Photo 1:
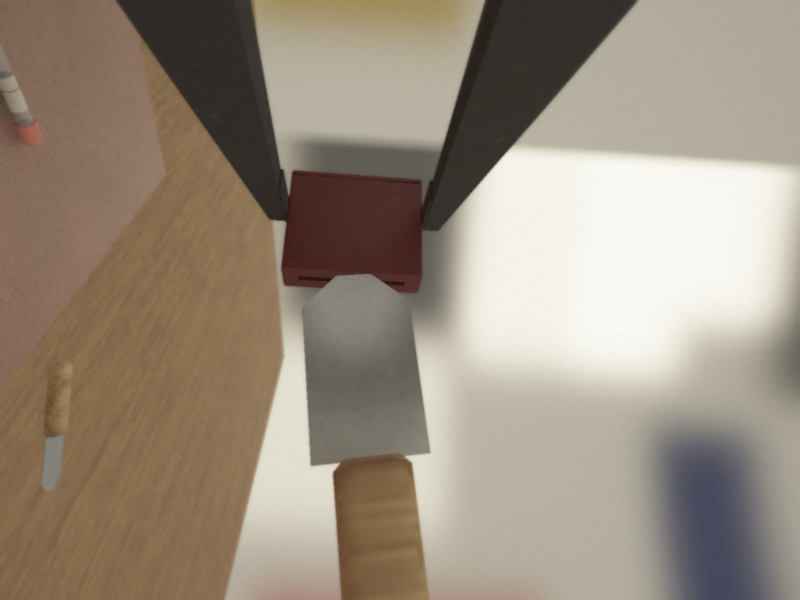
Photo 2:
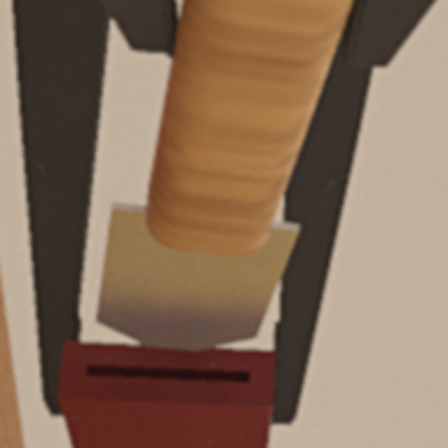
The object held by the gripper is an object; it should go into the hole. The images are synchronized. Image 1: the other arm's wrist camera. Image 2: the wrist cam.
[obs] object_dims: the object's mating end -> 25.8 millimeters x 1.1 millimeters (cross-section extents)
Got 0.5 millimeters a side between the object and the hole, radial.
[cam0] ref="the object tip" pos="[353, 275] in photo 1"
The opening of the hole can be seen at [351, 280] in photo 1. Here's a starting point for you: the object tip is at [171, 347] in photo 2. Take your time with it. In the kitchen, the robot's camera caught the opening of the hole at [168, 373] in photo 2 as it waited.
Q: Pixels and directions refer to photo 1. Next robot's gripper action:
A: Swing the object's rear end 8° left, pivoting on its tip. Move the object 4.5 mm to the far side. Then slide it straight in.

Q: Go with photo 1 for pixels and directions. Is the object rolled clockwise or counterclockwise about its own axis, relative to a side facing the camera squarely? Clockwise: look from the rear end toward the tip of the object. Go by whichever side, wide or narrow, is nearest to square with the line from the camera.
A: Clockwise
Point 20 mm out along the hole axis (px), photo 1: [347, 355]
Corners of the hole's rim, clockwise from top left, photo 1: [298, 276], [404, 282], [403, 285], [299, 279]
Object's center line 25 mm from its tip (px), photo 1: [362, 372]
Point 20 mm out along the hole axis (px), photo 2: [164, 321]
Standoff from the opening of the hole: 0.7 mm
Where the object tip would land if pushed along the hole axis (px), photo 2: [171, 348]
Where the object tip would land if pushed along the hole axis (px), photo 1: [353, 272]
